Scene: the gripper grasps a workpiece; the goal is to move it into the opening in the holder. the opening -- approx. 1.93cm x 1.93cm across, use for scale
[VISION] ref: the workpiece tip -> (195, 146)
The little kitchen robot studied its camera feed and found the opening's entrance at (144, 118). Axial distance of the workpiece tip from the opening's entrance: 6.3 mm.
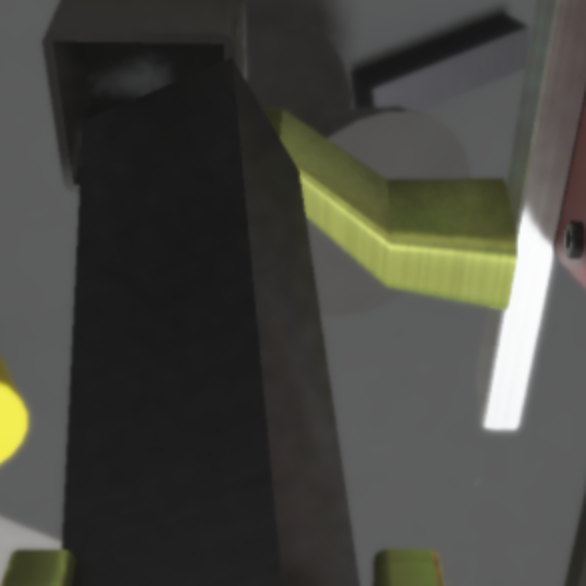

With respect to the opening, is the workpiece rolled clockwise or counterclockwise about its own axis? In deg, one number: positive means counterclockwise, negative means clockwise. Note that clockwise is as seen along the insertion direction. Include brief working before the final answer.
Across its tip, its midline runs from (125, 175) to (267, 117)
Matched to the opening, that would run from (114, 151) to (274, 142)
So it's rolled about 24° counterclockwise
Answer: 24

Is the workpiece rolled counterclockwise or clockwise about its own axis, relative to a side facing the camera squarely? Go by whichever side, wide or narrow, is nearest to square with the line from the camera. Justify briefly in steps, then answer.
Across its tip, its midline runs from (125, 175) to (267, 117)
Square to the camera, that would run from (114, 150) to (274, 143)
So it's rolled about 25° counterclockwise
Answer: Counterclockwise

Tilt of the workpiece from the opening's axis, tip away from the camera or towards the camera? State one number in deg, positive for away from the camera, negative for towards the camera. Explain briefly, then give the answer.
Tip at (195, 146)
50 mm back along its center line: (216, 541)
If it were straight, that would be at (140, 482)
The difference has a component of 55.3 px away from the camera
At about 8.05 px/mm, that's 55.3 / 8.05 = 6.9 mm
Its tail end leans asin(6.9 / 50) = 8° that way, so its tip points towards the camera
Answer: -8

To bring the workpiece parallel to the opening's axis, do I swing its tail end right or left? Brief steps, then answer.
Tip at (195, 146)
50 mm back along its center line: (216, 541)
If it were straight, that would be at (140, 482)
The difference has a component of 90.7 px right
At about 12.39 px/mm, that's 90.7 / 12.39 = 7.3 mm
Its tail end leans asin(7.3 / 50) = 8° that way, so its tip points left
Answer: Left
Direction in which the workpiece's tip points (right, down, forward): [-0.10, -0.76, 0.65]
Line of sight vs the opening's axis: 31 degrees
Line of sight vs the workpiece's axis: 41 degrees
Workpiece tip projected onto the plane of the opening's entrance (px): (199, 119)
